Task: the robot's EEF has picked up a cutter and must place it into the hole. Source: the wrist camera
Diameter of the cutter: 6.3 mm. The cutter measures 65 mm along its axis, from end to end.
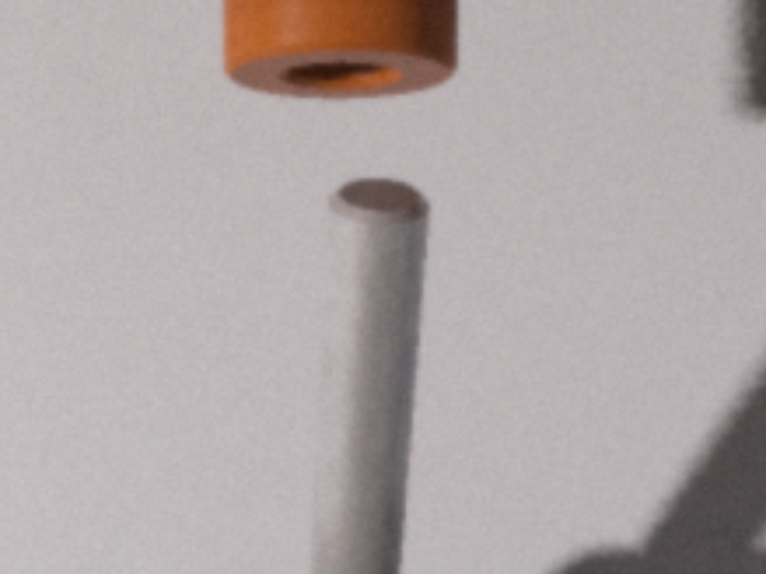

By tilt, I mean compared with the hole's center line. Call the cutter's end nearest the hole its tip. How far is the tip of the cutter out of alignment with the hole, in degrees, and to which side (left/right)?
3 degrees, right

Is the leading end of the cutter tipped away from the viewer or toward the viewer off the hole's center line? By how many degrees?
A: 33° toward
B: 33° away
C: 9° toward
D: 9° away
A

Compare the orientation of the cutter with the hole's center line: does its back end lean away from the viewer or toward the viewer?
away

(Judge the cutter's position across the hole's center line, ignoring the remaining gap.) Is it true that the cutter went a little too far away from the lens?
No

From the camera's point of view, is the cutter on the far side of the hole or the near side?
The near side

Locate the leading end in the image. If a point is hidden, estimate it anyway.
(379, 194)

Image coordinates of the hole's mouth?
(340, 76)

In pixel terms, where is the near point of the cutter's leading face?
(378, 211)

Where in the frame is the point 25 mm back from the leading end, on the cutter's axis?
(357, 540)

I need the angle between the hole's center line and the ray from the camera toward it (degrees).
78°

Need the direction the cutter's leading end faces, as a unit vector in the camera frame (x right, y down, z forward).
[0.04, -0.80, -0.60]

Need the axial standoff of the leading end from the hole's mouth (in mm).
7.6 mm

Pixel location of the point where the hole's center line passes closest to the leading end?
(340, 199)
